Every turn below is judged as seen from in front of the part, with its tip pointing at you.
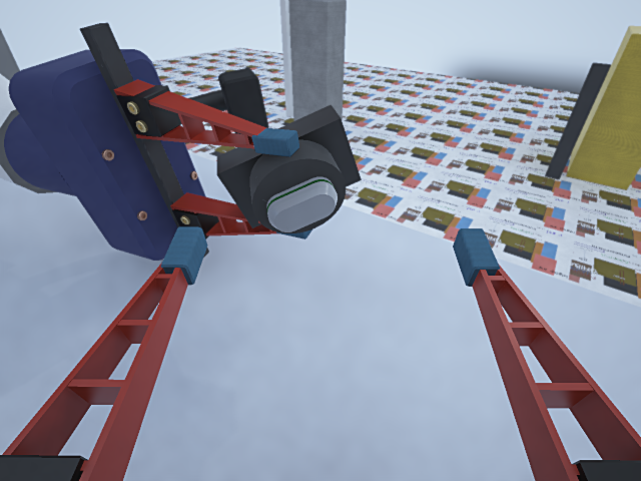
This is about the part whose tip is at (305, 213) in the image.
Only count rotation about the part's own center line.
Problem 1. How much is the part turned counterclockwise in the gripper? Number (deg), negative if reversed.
14
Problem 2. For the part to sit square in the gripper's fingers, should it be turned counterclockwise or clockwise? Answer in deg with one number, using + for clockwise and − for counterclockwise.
14
